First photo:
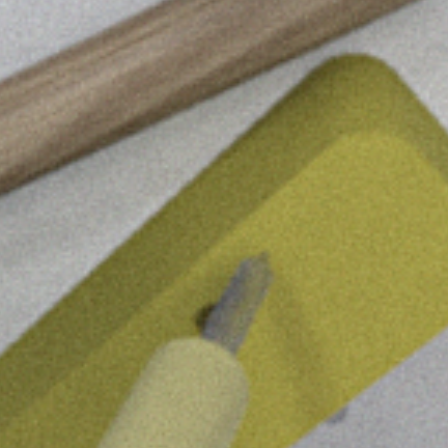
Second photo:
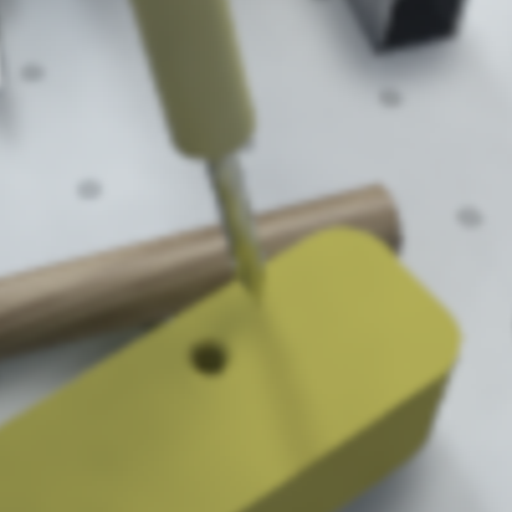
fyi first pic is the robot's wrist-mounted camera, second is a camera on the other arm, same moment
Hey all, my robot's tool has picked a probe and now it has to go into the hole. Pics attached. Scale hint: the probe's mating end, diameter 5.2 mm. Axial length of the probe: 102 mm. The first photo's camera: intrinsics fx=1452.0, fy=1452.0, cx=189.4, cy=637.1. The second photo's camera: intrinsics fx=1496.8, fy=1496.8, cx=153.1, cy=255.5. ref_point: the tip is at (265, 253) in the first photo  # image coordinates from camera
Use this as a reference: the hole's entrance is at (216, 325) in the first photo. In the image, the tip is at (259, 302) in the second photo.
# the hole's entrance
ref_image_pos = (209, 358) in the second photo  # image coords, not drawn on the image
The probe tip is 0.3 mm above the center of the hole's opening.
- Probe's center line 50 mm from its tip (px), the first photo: (175, 427)
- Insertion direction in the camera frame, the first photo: [0.00, -0.67, 0.74]
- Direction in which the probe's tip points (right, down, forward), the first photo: [0.25, -0.60, 0.76]
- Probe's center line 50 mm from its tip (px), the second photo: (199, 79)
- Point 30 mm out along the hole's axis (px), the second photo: (221, 247)
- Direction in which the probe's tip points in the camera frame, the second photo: [0.22, 0.65, 0.73]
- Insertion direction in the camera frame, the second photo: [-0.02, 0.59, 0.81]
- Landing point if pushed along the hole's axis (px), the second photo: (259, 303)
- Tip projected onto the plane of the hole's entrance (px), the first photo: (265, 252)
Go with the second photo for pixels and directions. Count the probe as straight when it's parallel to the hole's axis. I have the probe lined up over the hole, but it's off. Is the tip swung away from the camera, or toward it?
Toward the camera.
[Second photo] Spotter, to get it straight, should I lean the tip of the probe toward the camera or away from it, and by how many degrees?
Away from the camera, 4°
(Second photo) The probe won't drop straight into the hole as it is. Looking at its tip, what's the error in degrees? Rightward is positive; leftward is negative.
+15°
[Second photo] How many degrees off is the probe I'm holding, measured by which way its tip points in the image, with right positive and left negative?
15°
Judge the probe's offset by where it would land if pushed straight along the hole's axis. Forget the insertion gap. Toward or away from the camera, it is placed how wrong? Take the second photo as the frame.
Too far away from the camera
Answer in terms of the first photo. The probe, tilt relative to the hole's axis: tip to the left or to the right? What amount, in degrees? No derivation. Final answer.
Right, 14°
